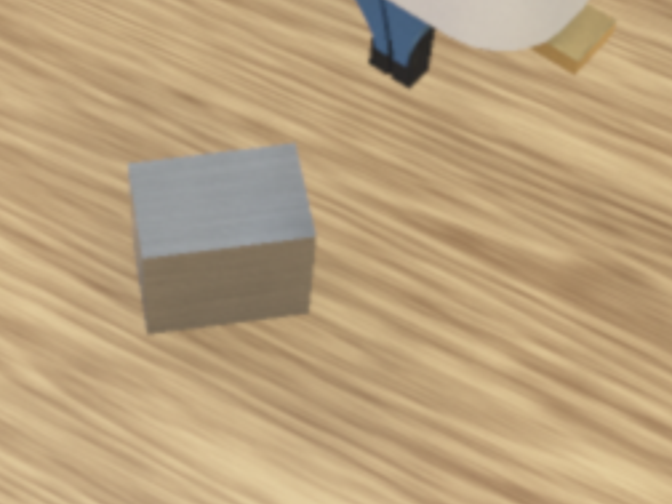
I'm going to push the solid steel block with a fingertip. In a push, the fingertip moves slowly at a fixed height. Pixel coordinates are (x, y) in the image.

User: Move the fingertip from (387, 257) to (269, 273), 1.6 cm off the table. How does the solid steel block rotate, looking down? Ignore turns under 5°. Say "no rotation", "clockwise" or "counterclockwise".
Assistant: clockwise
